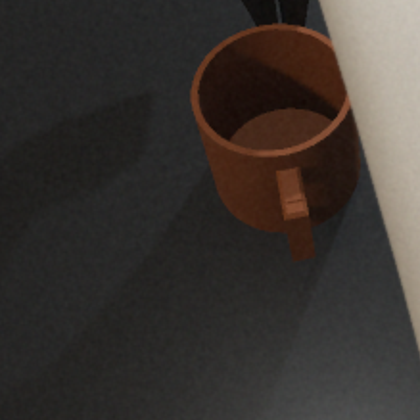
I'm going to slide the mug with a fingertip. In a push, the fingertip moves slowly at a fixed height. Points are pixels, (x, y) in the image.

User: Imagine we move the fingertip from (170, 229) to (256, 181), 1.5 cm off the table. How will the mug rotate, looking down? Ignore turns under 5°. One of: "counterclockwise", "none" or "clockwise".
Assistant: none

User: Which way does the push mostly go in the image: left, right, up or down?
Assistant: right
